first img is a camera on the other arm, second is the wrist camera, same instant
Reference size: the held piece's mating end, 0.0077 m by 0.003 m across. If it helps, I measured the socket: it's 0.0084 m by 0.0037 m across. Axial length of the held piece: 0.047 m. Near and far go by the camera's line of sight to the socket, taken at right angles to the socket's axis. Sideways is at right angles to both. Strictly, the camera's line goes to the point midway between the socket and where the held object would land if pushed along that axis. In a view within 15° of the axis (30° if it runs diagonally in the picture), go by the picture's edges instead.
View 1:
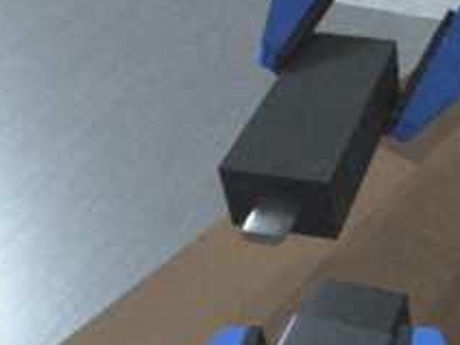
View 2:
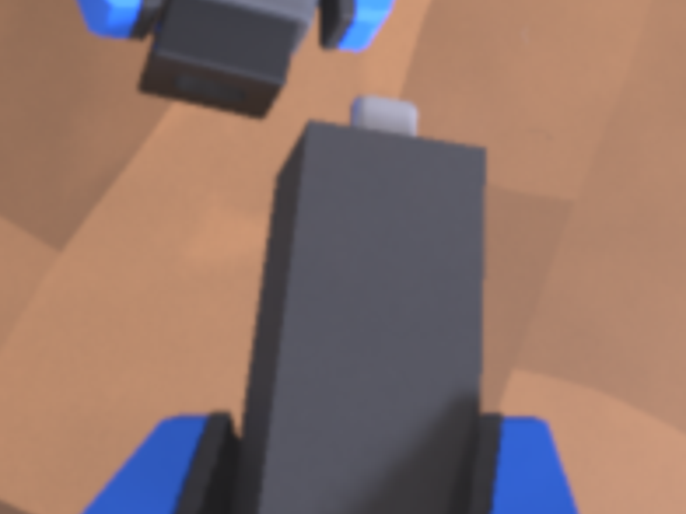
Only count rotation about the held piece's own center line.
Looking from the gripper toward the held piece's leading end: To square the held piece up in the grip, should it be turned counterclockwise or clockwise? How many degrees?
26° counterclockwise
